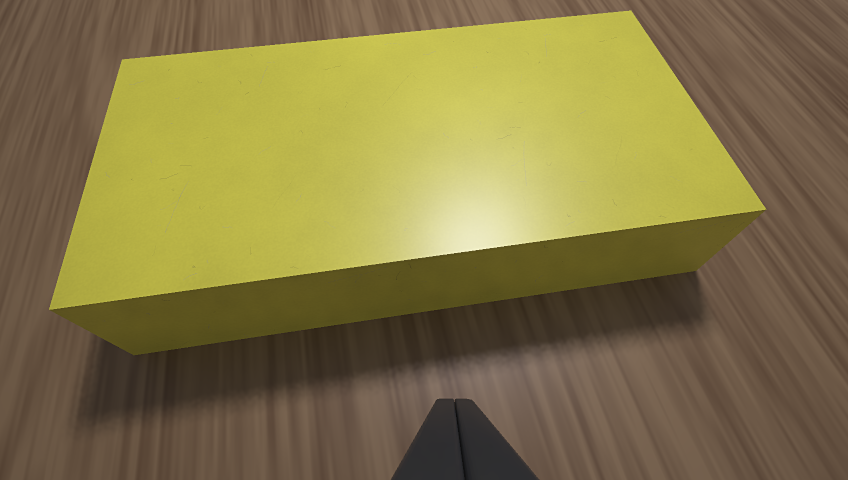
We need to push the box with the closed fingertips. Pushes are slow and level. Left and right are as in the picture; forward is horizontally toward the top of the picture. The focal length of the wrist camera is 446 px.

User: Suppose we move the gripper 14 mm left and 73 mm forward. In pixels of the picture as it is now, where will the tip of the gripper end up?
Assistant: (415, 222)

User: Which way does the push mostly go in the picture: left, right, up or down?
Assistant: up

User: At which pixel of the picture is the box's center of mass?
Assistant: (408, 164)

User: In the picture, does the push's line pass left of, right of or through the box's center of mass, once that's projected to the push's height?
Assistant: Through it

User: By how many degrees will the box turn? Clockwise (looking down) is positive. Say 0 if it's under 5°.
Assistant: 0
